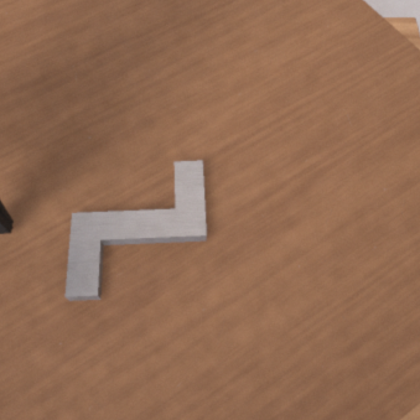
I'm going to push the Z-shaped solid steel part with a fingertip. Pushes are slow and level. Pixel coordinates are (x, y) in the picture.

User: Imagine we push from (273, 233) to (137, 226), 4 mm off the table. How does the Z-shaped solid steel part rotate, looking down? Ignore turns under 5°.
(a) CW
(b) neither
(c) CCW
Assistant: b
